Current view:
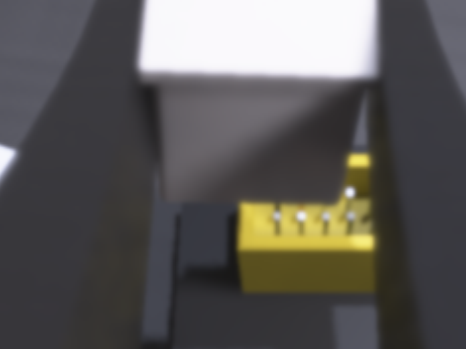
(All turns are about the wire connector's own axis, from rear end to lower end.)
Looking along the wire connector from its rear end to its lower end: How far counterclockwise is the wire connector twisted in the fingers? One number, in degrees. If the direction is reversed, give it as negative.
0
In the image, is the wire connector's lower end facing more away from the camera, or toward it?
Away
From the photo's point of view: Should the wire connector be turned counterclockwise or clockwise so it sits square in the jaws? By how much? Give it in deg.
0°
